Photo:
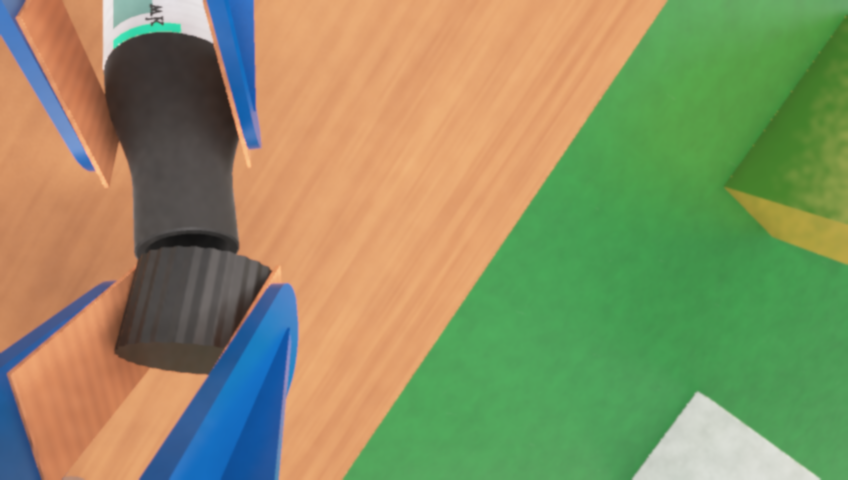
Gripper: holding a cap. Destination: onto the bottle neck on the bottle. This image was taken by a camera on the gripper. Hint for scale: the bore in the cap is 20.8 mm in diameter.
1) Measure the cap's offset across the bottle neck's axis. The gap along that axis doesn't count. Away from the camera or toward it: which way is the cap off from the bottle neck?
toward
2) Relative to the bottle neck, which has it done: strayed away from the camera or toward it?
toward
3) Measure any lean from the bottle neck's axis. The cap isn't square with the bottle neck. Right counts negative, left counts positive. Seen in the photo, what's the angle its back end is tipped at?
14°
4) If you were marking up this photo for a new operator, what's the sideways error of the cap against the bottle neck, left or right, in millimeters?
Right, 3.7 mm
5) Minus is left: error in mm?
3.7 mm
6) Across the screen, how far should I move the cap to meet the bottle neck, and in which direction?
3.7 mm to the left
